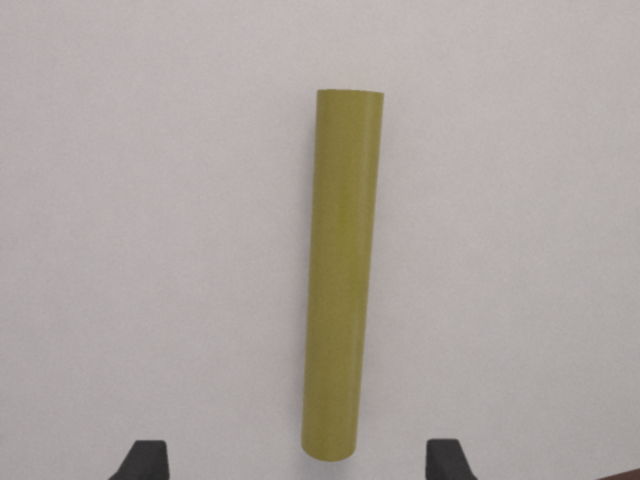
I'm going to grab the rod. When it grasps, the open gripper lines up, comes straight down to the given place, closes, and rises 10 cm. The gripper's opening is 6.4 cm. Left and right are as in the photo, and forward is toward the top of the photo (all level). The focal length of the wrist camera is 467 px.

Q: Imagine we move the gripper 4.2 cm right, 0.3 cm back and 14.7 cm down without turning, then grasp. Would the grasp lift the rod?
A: No.
